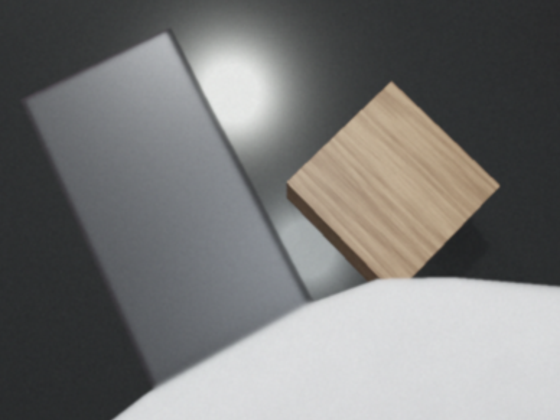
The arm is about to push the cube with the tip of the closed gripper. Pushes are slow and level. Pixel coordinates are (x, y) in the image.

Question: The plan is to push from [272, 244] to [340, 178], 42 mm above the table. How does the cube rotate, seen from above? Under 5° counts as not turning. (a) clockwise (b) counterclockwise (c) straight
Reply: a
